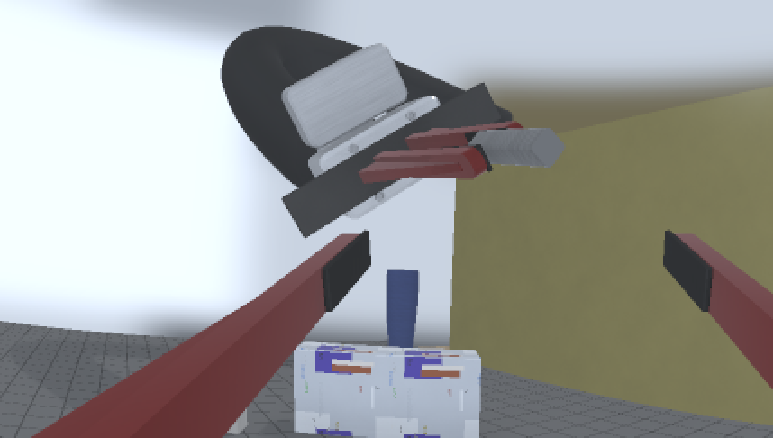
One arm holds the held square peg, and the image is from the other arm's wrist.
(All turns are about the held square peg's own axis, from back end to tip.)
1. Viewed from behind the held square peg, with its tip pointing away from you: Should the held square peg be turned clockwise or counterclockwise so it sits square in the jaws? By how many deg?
Counterclockwise, 19°

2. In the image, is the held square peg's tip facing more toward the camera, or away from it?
Toward

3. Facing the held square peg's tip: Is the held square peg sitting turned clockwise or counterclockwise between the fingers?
Counterclockwise

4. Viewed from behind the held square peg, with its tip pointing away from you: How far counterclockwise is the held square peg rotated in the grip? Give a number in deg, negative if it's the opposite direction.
-19

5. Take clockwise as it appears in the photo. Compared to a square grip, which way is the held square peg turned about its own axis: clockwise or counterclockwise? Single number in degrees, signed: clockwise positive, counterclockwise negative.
-19
